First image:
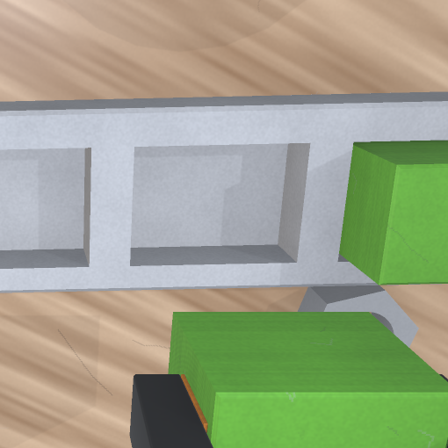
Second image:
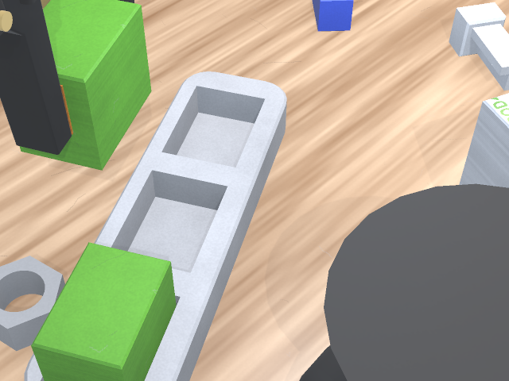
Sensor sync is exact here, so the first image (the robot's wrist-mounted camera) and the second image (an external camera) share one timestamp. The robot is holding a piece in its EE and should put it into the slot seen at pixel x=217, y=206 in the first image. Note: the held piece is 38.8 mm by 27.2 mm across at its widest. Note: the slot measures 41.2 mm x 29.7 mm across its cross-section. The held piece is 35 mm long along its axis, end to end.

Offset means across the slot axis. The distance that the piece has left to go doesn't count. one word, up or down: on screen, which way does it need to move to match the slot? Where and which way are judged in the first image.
up

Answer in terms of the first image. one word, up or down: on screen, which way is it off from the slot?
down
